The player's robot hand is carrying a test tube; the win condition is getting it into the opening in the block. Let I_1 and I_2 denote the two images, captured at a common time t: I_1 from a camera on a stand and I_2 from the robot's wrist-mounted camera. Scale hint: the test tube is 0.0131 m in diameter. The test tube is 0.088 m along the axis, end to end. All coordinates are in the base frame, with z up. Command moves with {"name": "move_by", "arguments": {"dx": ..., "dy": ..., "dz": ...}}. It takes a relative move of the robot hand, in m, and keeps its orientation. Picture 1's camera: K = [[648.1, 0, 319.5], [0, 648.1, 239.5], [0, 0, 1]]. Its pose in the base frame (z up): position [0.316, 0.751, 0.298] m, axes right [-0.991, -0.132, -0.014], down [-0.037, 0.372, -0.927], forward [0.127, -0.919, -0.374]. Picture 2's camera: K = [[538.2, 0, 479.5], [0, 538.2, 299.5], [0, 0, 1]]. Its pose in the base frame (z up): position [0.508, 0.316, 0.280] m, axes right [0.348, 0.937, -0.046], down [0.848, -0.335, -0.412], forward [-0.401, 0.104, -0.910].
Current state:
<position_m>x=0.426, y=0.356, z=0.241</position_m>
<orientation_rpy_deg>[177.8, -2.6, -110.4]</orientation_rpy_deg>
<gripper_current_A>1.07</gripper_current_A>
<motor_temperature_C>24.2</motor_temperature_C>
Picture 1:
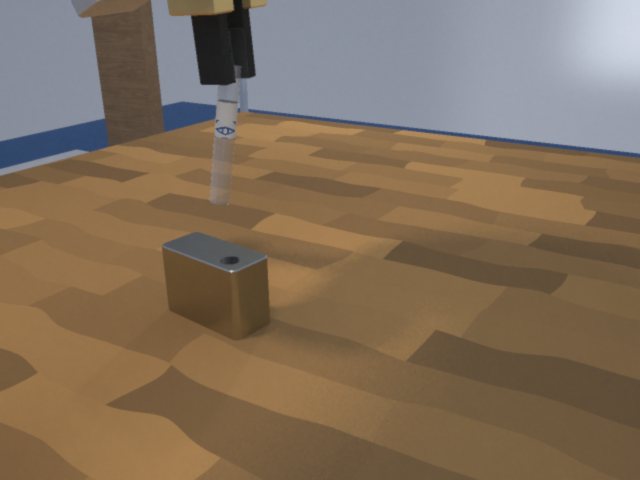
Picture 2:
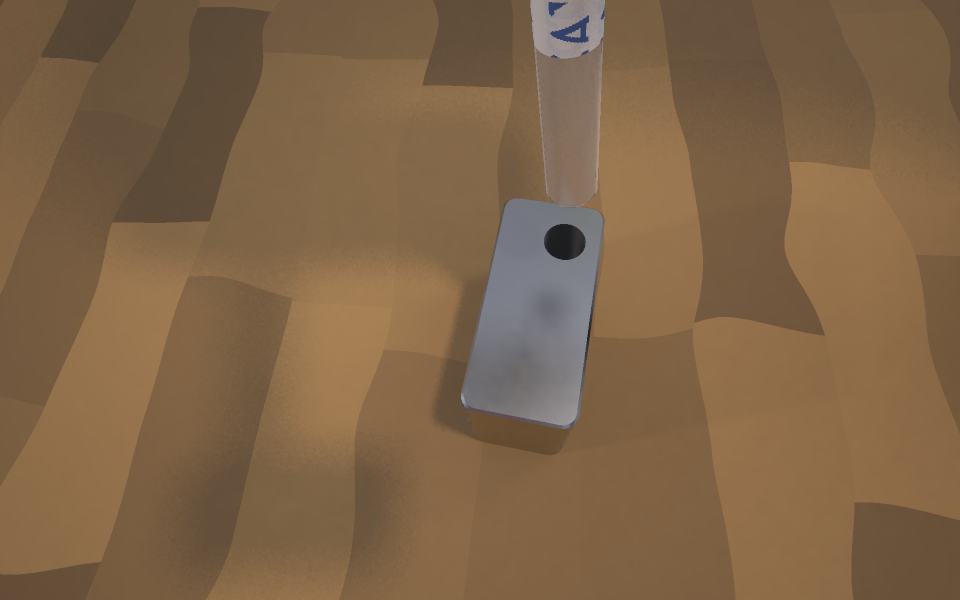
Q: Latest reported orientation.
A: [177.8, -2.6, -110.4]
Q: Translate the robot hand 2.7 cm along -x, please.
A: {"name": "move_by", "arguments": {"dx": -0.027, "dy": 0.000, "dz": 0.000}}
